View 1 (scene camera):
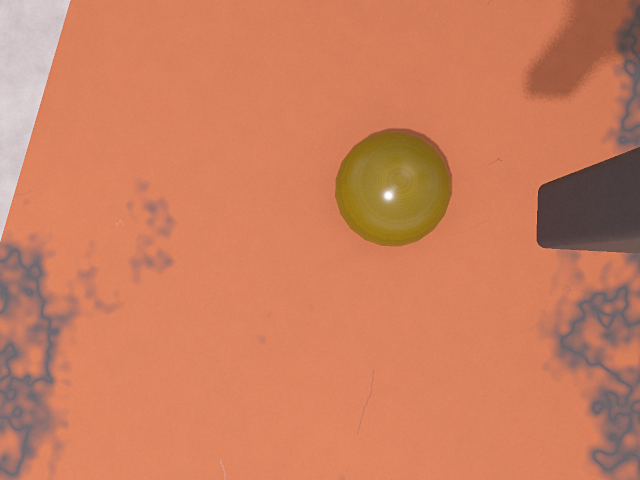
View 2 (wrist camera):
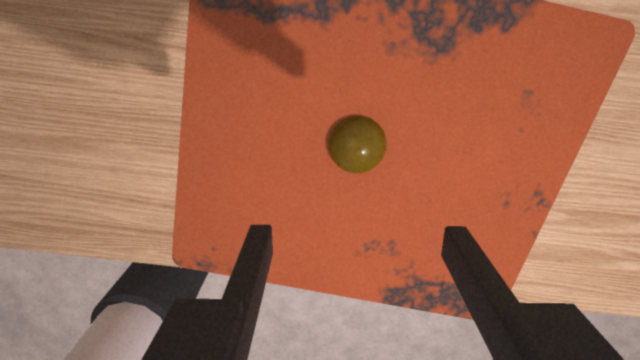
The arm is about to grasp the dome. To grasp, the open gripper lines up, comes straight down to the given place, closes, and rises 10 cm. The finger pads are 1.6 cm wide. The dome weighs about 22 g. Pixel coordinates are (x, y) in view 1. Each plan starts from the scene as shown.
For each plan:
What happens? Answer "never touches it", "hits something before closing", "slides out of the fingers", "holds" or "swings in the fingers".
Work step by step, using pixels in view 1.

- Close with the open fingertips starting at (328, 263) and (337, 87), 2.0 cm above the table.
Way in: clear.
Between the pads: nothing. They close 0.3 cm short of it.
Answer: never touches it

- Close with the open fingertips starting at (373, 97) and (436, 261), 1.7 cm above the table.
Way in: clear.
The fingers overlap it by 0.9 cm from their tips.
They meet a corner or a slope.
That's too steep for friction to hold.
Answer: slides out of the fingers
